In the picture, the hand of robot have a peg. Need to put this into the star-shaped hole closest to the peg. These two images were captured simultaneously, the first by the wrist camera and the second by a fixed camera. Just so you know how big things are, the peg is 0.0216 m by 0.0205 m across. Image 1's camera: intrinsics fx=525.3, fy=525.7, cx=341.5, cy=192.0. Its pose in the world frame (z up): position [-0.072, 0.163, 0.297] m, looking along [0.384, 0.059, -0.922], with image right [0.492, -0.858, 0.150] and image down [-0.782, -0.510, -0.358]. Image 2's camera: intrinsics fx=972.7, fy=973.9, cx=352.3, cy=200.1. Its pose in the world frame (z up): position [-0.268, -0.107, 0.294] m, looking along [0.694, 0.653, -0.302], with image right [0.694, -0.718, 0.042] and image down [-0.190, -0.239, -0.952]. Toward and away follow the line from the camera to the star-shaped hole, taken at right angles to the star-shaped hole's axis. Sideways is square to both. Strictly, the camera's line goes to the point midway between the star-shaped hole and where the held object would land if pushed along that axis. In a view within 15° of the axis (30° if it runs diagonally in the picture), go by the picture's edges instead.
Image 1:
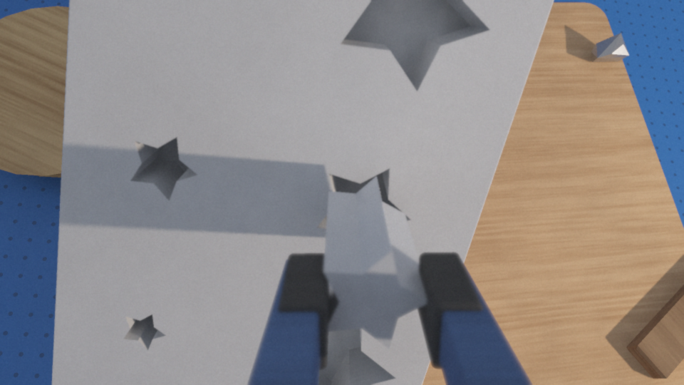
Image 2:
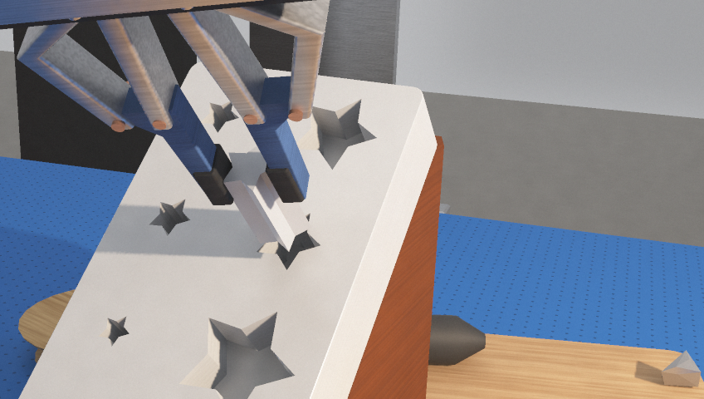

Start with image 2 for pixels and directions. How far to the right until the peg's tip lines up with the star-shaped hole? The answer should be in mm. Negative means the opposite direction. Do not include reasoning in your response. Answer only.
-0.6
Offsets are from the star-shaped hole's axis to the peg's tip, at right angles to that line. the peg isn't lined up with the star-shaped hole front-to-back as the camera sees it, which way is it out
back, away from the camera
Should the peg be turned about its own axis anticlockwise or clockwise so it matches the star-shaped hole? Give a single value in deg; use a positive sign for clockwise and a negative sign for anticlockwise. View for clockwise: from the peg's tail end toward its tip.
+13
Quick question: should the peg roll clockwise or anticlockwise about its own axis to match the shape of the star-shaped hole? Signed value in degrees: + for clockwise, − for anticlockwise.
+13
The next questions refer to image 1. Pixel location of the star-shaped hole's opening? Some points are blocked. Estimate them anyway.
(362, 209)
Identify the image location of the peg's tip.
(363, 214)
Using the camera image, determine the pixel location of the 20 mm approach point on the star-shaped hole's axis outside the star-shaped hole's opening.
(365, 239)
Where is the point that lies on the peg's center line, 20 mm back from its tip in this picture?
(366, 246)
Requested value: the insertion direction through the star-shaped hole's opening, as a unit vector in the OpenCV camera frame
[0.00, -0.34, 0.94]
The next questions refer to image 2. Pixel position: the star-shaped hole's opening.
(289, 239)
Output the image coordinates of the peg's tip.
(284, 228)
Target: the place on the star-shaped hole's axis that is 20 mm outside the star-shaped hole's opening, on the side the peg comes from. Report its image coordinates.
(274, 213)
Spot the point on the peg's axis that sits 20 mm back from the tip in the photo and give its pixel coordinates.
(269, 201)
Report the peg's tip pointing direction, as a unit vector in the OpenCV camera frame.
[0.24, 0.53, 0.81]
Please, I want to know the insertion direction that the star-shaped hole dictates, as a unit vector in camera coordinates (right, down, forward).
[0.24, 0.53, 0.81]
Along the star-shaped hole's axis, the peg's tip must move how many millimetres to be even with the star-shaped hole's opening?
6.5 mm
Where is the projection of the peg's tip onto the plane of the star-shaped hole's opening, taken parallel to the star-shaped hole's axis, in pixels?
(289, 236)
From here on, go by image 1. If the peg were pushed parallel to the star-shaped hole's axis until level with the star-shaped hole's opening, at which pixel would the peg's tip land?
(362, 205)
